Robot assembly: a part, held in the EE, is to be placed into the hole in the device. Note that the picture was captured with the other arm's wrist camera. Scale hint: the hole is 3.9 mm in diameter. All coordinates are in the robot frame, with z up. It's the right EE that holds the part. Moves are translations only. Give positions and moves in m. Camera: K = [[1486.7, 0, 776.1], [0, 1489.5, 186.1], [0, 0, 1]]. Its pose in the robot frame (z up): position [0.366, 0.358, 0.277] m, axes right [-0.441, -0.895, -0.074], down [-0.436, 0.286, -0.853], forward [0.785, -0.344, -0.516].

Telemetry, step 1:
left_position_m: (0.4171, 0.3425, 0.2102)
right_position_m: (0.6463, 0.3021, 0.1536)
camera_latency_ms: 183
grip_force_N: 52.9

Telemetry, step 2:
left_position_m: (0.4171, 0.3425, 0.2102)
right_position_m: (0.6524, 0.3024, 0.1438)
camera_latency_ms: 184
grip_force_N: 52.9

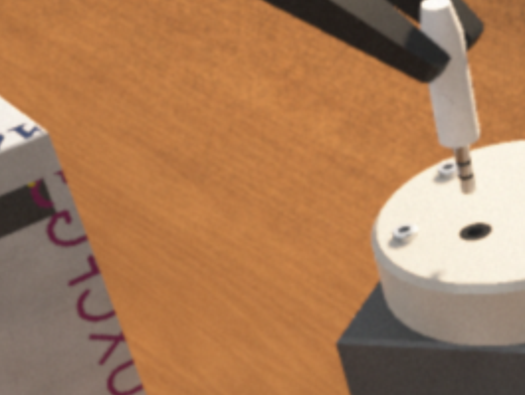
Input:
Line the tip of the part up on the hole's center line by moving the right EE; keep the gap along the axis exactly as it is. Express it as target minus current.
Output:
(-0.0004, 0.0005, 0.0000)
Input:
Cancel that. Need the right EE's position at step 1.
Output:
(0.6463, 0.3021, 0.1536)
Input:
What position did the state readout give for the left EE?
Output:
(0.4171, 0.3425, 0.2102)
